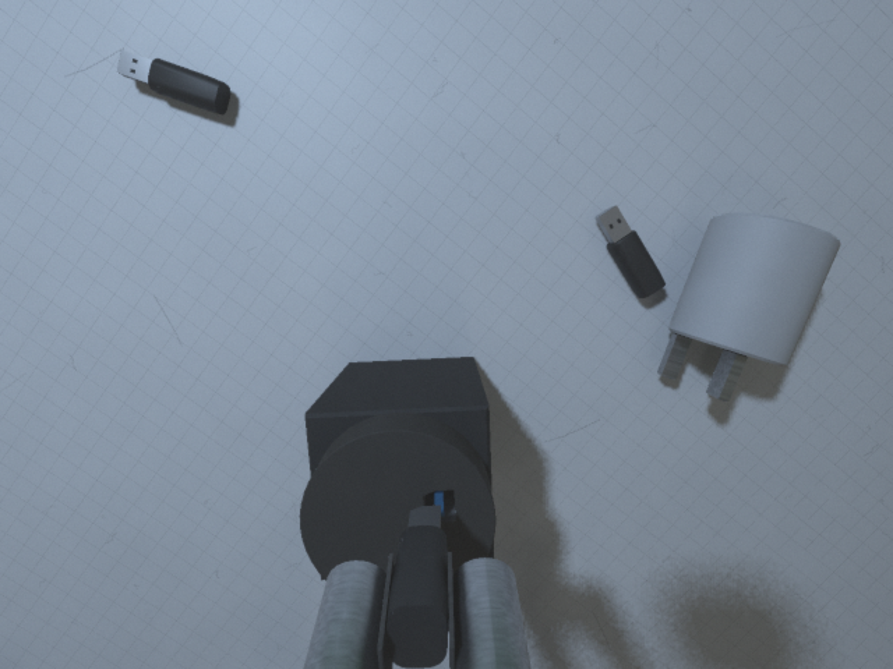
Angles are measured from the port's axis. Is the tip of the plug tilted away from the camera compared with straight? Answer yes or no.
yes
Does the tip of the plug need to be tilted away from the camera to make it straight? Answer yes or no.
no
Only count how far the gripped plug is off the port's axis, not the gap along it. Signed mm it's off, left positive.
3.2 mm
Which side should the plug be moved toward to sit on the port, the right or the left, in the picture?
right
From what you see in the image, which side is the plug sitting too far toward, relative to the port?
The left
